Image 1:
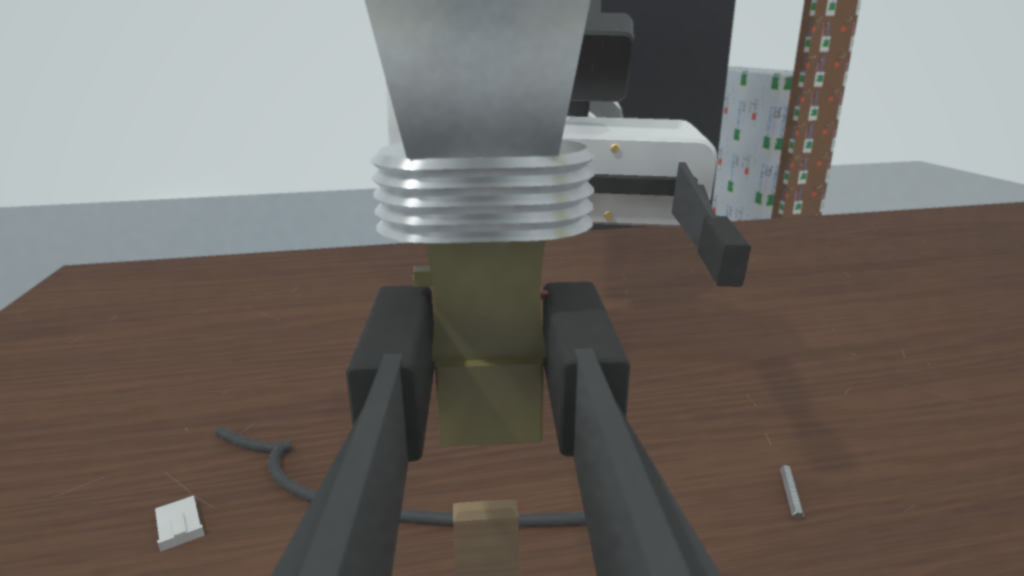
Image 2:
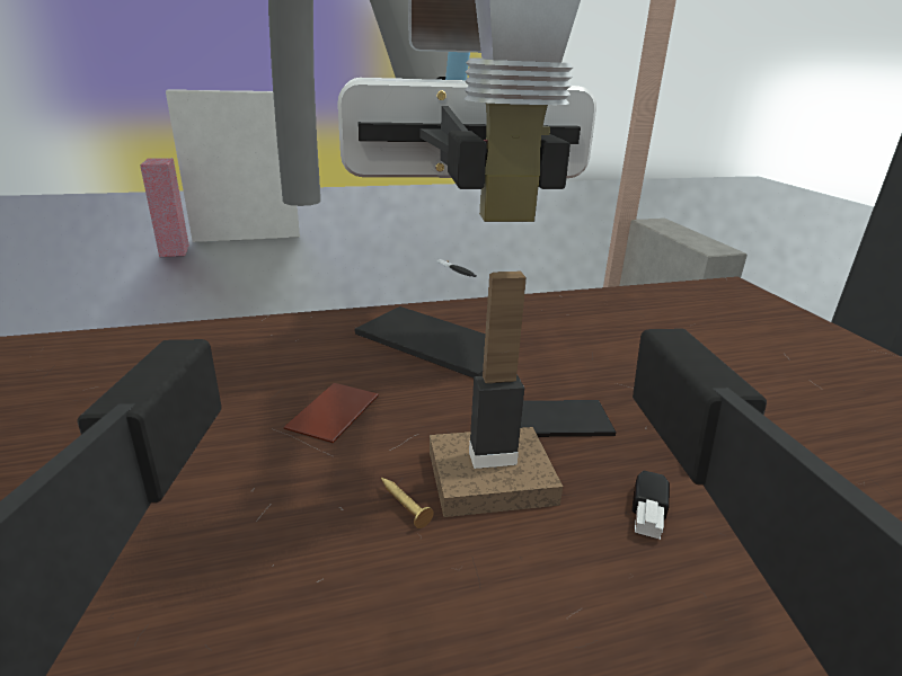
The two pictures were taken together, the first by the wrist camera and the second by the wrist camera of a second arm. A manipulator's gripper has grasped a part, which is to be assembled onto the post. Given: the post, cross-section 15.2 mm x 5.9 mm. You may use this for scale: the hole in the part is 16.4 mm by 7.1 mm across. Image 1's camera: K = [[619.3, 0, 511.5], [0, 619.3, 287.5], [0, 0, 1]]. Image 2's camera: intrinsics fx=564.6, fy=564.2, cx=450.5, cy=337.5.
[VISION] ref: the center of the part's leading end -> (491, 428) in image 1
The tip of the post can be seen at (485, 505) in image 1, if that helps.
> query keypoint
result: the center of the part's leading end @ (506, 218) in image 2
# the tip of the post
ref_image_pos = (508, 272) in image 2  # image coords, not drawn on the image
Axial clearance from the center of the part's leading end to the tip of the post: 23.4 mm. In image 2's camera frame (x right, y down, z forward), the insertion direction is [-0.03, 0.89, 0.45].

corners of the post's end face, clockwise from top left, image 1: (459, 502), (510, 499), (511, 507), (459, 511)
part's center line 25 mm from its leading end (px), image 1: (488, 323)
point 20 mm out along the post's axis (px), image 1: (483, 433)
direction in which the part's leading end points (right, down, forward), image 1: [0.01, 0.93, 0.36]
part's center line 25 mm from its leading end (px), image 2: (511, 157)
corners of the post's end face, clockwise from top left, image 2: (493, 271), (520, 271), (522, 273), (495, 274)
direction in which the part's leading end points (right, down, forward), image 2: [-0.04, 0.89, 0.46]
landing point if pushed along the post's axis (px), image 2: (502, 270)
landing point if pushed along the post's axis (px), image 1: (493, 513)

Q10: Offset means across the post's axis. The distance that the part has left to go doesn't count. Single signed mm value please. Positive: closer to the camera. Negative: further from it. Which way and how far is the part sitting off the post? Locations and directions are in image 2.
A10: -2.4

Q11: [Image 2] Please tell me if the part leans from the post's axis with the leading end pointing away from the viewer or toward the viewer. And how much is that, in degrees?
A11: 1° away

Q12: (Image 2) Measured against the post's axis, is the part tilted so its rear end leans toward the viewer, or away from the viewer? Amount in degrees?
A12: 1° toward

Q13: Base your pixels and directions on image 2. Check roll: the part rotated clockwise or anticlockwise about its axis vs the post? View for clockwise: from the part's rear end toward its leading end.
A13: clockwise

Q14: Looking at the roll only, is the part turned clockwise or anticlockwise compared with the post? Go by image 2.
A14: clockwise

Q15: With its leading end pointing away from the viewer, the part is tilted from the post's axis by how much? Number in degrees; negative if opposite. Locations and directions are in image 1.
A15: -1
